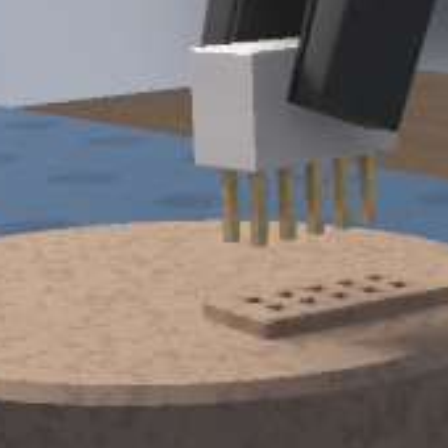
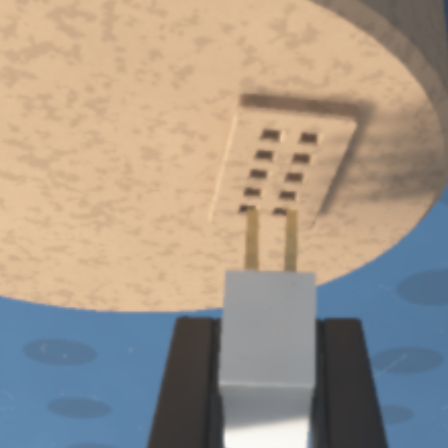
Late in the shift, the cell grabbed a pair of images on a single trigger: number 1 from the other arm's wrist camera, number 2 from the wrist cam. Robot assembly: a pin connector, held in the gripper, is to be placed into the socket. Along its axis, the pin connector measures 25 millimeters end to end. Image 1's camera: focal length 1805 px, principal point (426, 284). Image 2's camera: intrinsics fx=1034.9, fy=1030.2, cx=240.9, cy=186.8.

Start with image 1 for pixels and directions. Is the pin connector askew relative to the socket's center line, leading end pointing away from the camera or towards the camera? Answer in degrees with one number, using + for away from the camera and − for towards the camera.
-1.3

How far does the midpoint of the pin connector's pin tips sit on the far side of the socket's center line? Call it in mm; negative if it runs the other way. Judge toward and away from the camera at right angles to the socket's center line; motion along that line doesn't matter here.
-2.7

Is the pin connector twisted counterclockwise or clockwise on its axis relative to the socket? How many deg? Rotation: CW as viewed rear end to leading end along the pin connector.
Counterclockwise, 9.7°
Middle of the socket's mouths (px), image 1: (330, 291)
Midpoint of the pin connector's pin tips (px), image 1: (301, 231)
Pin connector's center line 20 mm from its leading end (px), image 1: (296, 79)
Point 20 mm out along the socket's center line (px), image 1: (328, 144)
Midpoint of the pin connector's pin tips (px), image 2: (272, 247)
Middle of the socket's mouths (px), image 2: (277, 176)
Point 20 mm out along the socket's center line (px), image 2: (278, 308)
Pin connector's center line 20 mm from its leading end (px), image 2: (267, 384)
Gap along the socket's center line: 8.8 mm
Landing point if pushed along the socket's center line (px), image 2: (272, 193)
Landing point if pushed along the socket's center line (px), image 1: (302, 296)
